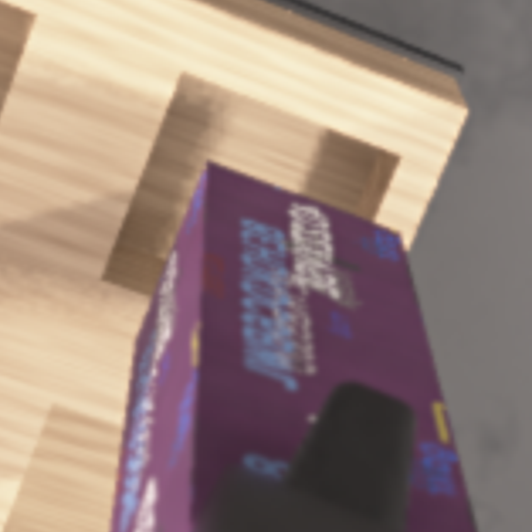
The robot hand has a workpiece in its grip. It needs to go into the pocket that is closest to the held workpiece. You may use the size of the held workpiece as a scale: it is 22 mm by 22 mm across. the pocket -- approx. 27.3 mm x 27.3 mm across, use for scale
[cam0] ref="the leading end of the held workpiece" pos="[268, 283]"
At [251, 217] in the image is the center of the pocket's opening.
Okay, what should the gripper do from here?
It's lined up and straight, so slide it straight in.
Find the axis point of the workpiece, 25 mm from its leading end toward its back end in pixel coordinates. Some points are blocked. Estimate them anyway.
[272, 369]
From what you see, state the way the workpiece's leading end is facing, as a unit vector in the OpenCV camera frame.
[-0.19, -0.36, 0.91]
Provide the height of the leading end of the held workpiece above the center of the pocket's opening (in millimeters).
21.3
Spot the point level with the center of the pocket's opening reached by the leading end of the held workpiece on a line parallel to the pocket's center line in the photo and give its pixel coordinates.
[265, 224]
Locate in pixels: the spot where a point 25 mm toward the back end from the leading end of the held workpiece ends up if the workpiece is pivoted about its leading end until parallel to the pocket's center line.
[272, 368]
